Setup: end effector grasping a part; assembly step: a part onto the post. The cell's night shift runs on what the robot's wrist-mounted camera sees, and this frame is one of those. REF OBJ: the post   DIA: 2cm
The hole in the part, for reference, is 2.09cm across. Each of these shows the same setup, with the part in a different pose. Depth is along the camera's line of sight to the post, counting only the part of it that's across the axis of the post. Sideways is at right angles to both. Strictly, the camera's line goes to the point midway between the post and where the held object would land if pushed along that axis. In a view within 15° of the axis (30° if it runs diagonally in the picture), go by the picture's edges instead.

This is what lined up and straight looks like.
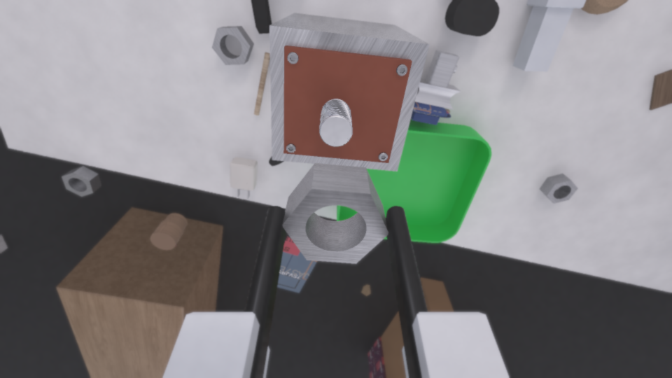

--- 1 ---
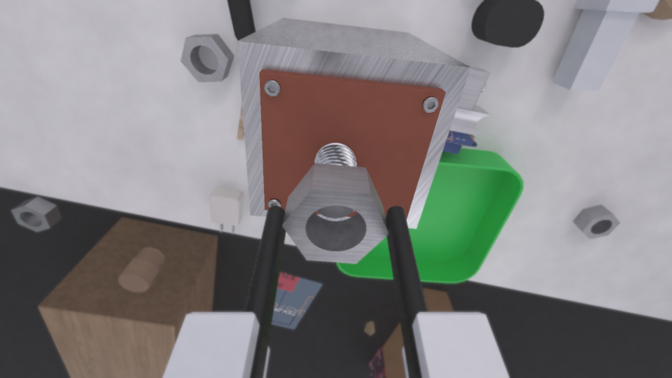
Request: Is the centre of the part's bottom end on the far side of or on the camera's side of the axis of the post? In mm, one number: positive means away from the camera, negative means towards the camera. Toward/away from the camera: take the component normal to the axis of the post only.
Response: 0.0
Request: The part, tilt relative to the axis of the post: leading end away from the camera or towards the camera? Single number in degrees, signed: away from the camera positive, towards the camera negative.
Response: 0
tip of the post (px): (335, 200)

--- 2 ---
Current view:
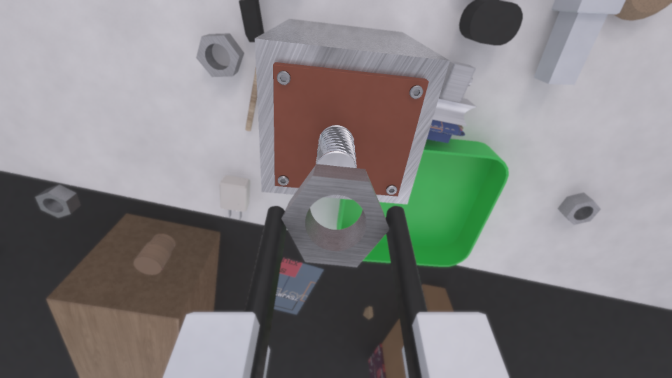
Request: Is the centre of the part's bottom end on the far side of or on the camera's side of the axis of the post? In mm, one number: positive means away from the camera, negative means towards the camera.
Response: 0.1
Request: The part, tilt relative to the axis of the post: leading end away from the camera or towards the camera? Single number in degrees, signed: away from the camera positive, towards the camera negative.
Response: 16
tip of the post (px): (336, 170)

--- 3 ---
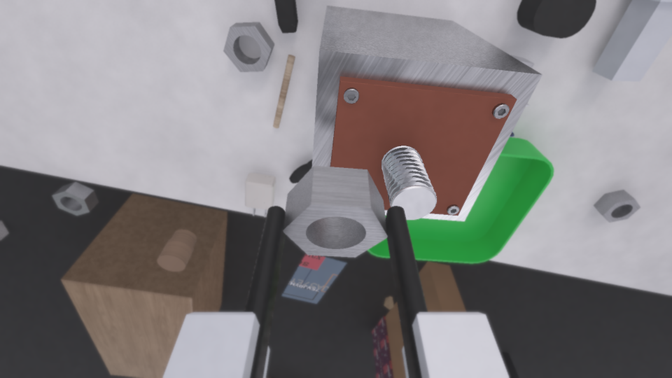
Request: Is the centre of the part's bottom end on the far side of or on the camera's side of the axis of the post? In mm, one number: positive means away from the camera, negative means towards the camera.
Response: -16.0
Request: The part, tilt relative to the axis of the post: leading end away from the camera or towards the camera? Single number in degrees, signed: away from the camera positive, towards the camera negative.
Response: -10
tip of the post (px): (413, 204)

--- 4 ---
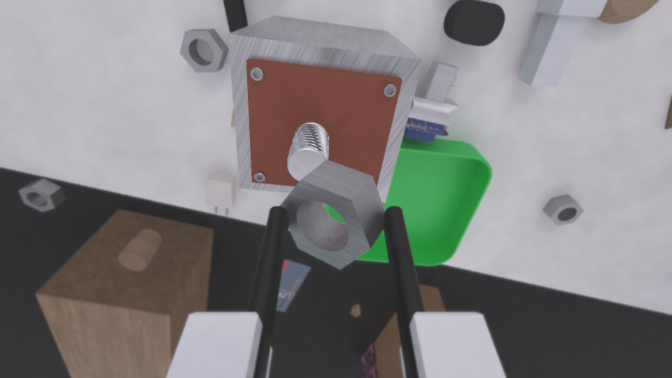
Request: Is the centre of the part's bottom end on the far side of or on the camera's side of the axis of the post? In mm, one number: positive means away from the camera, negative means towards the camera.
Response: -2.4
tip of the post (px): (307, 166)

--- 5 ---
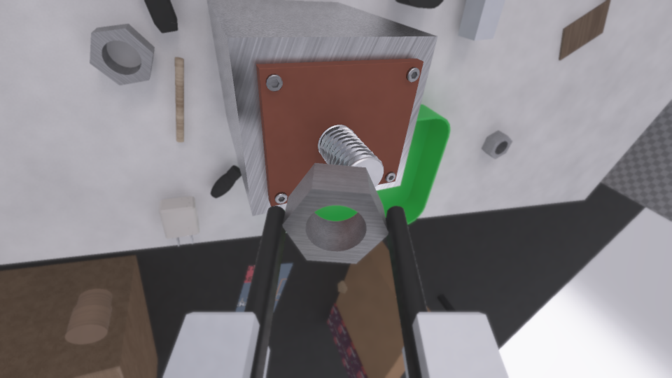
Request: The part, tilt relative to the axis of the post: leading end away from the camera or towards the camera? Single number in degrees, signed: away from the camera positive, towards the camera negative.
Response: 16
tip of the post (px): (364, 177)

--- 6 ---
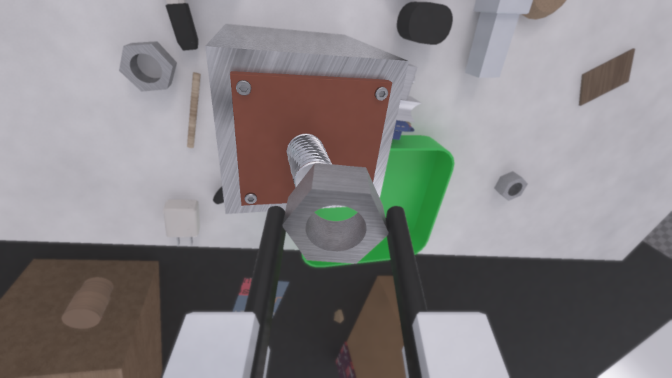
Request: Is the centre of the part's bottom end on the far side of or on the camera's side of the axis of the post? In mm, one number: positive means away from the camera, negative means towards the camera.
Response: -1.0
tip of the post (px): (316, 181)
